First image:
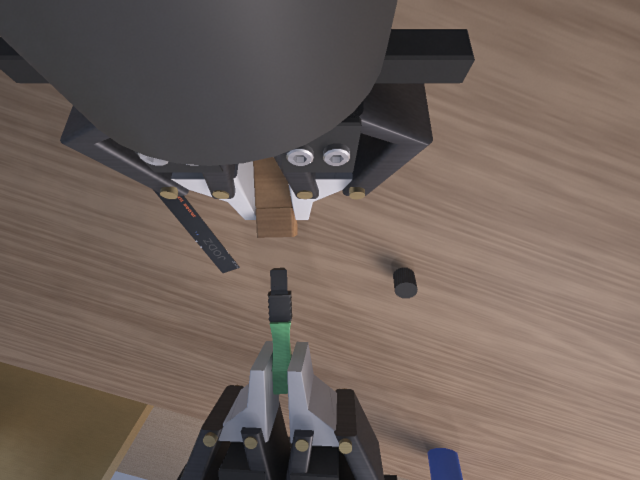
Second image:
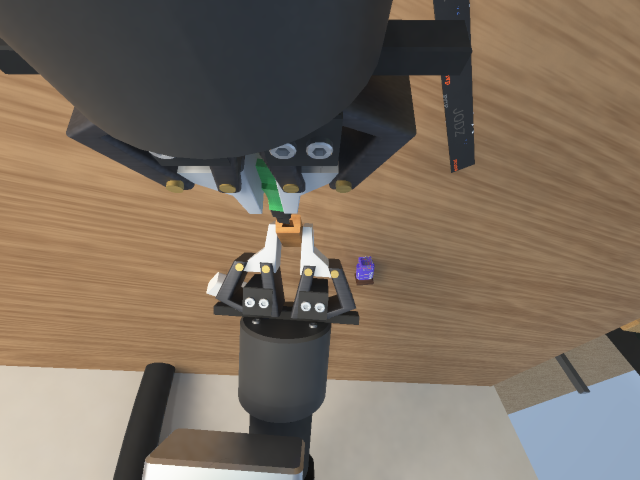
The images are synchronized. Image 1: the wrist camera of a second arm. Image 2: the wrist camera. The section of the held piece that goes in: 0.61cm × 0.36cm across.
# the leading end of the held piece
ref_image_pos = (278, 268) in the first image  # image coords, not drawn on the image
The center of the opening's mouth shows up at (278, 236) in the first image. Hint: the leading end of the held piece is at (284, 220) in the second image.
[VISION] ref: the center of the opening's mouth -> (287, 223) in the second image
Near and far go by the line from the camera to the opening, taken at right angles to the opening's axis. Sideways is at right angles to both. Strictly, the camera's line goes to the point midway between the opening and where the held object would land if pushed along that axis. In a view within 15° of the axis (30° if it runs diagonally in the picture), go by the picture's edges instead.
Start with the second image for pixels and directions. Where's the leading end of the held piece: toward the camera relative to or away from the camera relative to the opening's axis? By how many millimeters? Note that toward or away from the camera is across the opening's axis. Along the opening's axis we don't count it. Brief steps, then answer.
The second image: leading end at (284, 220), opening at (287, 223)
The first image: leading end at (278, 268), opening at (278, 236)
Let g be the gap along the axis, d the offset away from the second image's camera, and s the offset to the right in the second image
s ≈ -1.1 mm
In the second image it looks 2.1 mm out along the axis: 0.35 g + 0.94 d + 0.01 s = 2.1
In the first image it looks 12.1 mm out along the axis: 1.0 g - 0.07 d - 0.04 s = 12.1
Solving: g = 11.9 mm, d = -2.2 mm
Final answer: toward, 2.2 mm

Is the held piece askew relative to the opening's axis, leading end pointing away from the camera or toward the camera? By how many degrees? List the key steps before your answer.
Leading end at (284, 220)
30 mm back along its center line: (276, 191)
If it were straight, that would be at (274, 194)
The difference has a component of 2.1 px away from the camera
At about 2.29 px/mm, that's 2.1 / 2.29 = 0.9 mm
Its rear end leans asin(0.9 / 30) = 2° that way, so its leading end points toward the camera
Final answer: toward, 2°
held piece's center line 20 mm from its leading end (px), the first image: (280, 320)
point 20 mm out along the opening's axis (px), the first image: (280, 288)
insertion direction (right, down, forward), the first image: [-0.03, -0.99, -0.10]
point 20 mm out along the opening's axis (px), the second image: (282, 209)
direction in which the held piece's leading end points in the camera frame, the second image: [-0.01, 0.31, 0.95]
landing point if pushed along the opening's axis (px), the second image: (287, 227)
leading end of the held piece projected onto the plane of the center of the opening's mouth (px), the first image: (277, 236)
